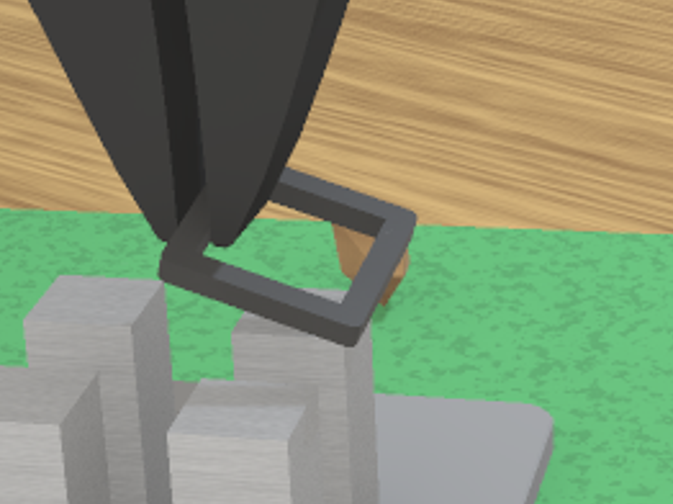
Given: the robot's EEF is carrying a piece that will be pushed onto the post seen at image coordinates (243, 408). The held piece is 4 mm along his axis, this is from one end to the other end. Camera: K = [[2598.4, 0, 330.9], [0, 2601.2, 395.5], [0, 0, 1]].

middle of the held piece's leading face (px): (287, 256)
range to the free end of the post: 36.9 cm
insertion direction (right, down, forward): [0.05, 0.89, 0.44]
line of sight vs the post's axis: 64 degrees
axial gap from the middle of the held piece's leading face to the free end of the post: 13.0 mm
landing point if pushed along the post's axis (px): (292, 336)

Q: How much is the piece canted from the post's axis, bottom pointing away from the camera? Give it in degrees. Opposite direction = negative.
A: +16

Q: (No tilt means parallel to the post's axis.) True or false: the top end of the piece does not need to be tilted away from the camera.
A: False

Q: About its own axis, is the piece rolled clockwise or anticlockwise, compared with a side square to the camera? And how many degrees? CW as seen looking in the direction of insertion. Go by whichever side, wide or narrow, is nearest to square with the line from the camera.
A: clockwise, 11 degrees

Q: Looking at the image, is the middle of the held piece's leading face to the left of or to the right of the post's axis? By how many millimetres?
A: right, 7.8 mm

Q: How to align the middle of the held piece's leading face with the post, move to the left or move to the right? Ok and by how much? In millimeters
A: left, 7.8 mm

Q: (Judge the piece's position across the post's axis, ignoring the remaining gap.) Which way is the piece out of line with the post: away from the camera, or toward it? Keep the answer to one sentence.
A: It is out of line away from the camera.

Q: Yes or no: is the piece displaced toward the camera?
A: No

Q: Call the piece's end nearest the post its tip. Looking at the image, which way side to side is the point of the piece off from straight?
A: Left

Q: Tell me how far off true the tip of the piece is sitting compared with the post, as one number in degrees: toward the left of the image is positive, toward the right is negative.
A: 12°

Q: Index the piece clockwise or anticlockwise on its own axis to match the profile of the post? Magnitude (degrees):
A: anticlockwise, 3 degrees

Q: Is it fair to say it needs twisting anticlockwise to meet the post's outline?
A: Yes
